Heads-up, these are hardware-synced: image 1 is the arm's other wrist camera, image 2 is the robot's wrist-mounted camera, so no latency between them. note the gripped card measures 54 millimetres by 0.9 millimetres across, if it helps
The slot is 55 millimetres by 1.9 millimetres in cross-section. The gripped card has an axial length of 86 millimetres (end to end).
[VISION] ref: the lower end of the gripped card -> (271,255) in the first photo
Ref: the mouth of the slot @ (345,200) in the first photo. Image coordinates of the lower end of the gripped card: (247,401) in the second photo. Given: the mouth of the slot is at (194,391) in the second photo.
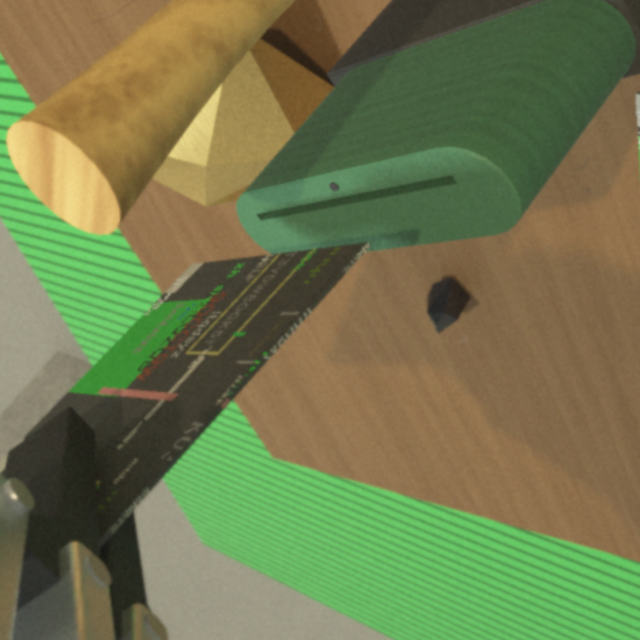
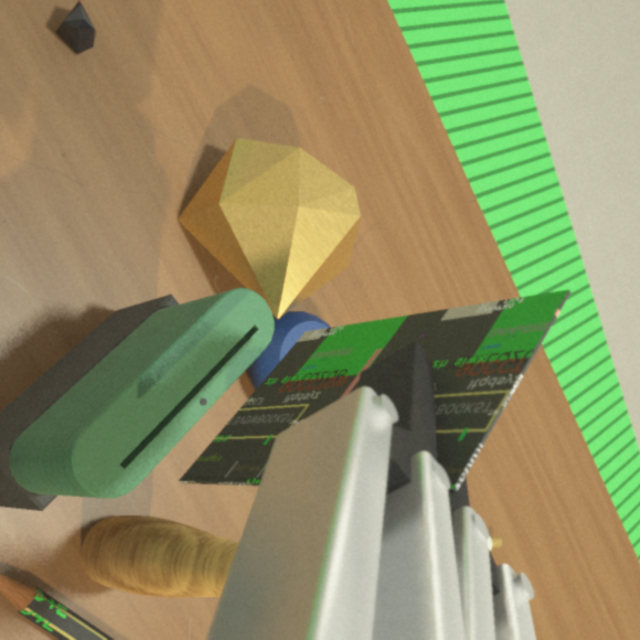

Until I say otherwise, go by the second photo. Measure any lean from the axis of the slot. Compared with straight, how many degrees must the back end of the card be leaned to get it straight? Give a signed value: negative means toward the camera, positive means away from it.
-3°
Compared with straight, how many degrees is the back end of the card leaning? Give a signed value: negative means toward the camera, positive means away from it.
+3°
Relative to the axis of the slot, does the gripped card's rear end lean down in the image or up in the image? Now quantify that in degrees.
1 degree down
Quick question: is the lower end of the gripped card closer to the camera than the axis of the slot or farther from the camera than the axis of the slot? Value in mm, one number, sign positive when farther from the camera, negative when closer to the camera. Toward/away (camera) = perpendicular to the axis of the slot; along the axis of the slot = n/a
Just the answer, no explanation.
2.7
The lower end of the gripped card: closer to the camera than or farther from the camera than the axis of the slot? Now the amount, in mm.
2.7 mm farther
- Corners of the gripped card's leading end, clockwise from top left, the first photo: (196,262), (362,242), (365,246), (199,266)
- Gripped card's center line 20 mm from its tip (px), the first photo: (204,326)
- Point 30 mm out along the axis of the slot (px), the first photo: (258,306)
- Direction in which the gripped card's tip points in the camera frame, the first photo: [0.66, -0.68, 0.32]
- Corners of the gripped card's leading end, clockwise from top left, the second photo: (302,334), (304,337), (183,478), (181,476)
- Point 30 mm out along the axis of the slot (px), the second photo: (255,384)
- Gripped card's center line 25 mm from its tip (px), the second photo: (310,396)
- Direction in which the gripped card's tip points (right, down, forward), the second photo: [-0.74, 0.12, 0.67]
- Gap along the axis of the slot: 21.4 mm
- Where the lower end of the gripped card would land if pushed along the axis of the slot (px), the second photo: (204,405)
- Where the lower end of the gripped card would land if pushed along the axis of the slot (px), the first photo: (332,181)
